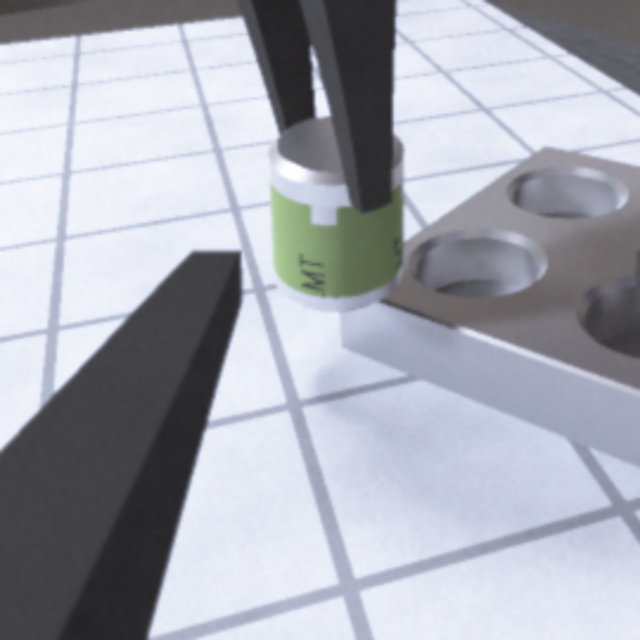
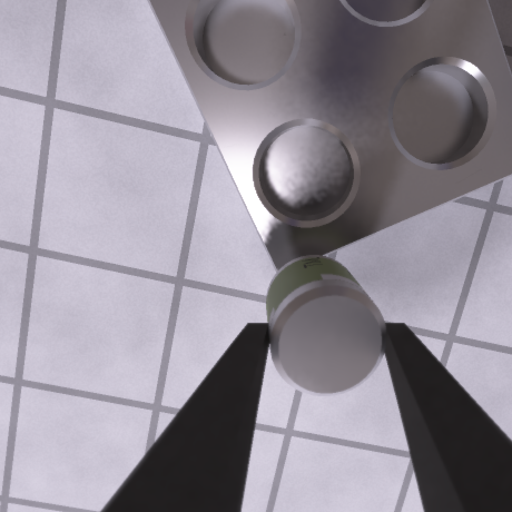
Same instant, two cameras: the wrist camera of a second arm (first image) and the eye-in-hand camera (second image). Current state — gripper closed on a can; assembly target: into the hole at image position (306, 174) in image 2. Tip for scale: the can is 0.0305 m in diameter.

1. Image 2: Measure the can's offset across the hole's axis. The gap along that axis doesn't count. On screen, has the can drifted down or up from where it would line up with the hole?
Down
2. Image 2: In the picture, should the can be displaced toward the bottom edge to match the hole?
No
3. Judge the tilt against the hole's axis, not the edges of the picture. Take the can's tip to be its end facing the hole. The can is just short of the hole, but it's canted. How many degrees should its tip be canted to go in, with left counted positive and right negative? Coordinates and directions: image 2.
-7°
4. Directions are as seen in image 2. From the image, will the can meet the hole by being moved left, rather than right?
Yes
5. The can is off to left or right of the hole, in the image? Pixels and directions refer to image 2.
Right
